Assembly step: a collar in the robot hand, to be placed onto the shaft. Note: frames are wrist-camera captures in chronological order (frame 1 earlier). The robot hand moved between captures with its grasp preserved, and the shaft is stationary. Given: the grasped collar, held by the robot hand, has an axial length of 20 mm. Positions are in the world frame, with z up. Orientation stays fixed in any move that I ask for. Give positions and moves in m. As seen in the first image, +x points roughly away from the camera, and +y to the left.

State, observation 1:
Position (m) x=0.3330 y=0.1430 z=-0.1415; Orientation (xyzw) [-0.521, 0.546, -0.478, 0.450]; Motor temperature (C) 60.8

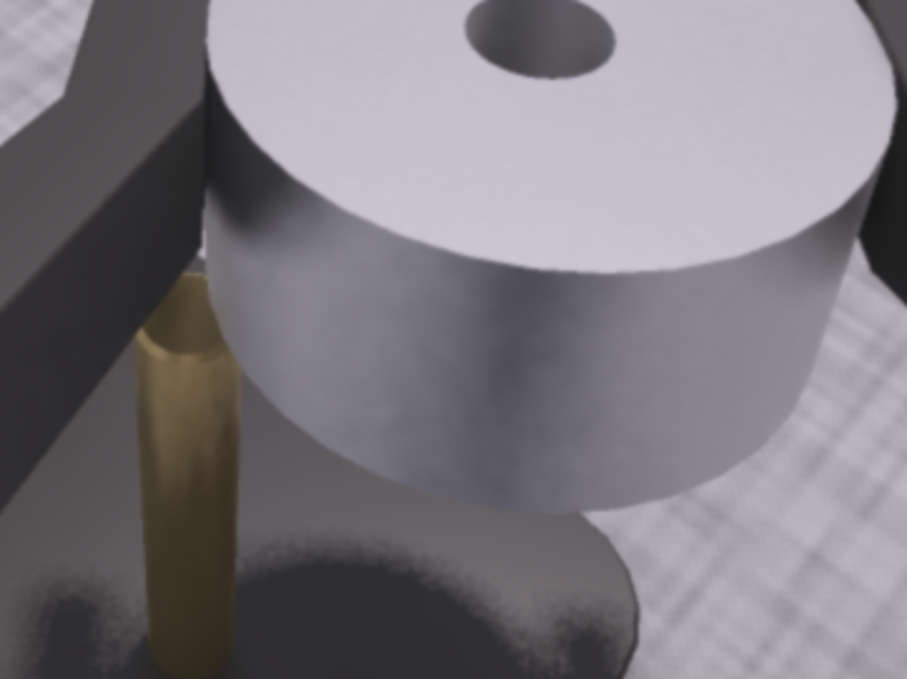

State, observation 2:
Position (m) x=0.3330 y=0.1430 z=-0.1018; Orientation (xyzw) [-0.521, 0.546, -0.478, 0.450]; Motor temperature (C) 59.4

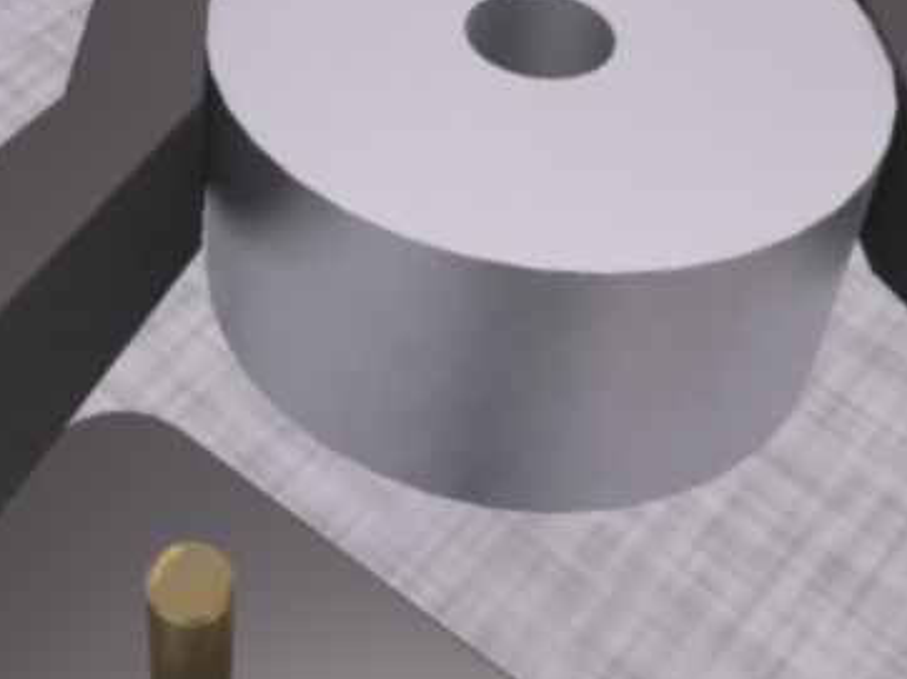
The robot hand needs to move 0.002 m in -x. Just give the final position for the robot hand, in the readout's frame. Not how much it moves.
x=0.3310 y=0.1430 z=-0.1018
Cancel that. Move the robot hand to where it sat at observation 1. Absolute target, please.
x=0.3330 y=0.1430 z=-0.1415
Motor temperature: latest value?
59.4 C
